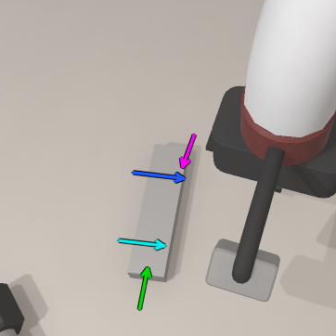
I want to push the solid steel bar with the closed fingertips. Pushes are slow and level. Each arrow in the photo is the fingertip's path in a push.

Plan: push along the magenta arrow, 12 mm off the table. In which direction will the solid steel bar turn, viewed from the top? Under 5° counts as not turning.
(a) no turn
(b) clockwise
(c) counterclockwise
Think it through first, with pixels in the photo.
The push goes from (194, 135) to (182, 166).
In the photo, it goes mostly down.
The center of mass is at (160, 210).
The push's line passes through the center of mass.
Pushing down, through the center of mass, slides it with almost no turn.
Answer: a
